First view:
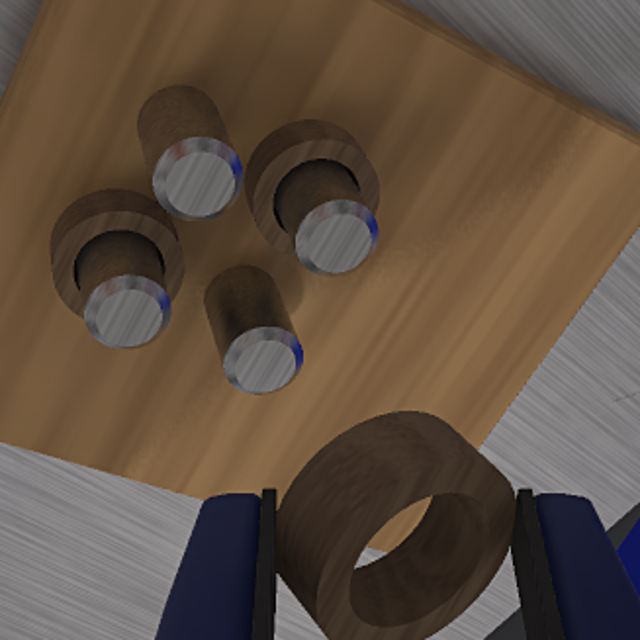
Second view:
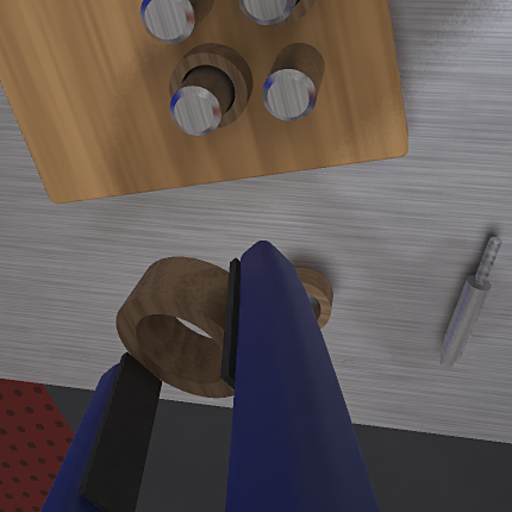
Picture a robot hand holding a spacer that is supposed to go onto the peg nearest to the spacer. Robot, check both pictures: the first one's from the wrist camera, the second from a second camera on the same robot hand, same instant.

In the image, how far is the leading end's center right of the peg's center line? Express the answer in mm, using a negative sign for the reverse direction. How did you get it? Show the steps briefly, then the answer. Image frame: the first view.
Leading end at (369, 506), peg at (200, 184)
Gap along the axis ≈ 82.2 mm
Pushed straight on, it lands at (230, 170)
Its miss has a component of 33.2 px right
Scale that way ≈ 6.41 px/mm
Offset = 33.2 / 6.41 = 5.2 mm
=> 5.2
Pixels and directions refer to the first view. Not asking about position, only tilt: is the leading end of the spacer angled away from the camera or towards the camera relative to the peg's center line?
towards
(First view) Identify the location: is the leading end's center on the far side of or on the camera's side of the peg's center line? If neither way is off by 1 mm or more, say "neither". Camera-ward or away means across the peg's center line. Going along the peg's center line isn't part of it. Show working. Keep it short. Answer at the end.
The first view: leading end at (369, 506), peg at (200, 184)
The second view: leading end at (205, 307), peg at (288, 98)
Let g be the gap along the axis, d the offset away from the first view's camera, and s the offset to the right in the first view
s ≈ 5.2 mm
In the first view it looks 35.7 mm out along the axis: 0.44 g + 0.9 d - 0.03 s = 35.7
In the second view it looks -0.5 mm across the axis (right is positive): -0.98 d - 0.2 s = -0.5
Solving: g = 82.6 mm, d = -0.6 mm
=> neither
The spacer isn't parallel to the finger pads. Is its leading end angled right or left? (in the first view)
left
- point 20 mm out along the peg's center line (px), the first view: (221, 244)
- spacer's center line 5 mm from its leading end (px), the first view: (396, 535)
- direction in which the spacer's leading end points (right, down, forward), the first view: [-0.50, -0.51, 0.70]
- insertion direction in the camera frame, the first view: [-0.23, -0.57, 0.79]
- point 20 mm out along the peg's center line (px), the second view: (276, 129)
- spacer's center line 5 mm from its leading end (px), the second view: (192, 329)
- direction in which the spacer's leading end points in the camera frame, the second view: [0.38, -0.62, 0.69]
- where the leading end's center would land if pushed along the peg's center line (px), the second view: (279, 114)
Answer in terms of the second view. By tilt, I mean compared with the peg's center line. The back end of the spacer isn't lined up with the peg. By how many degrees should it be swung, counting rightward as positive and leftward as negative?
+8°
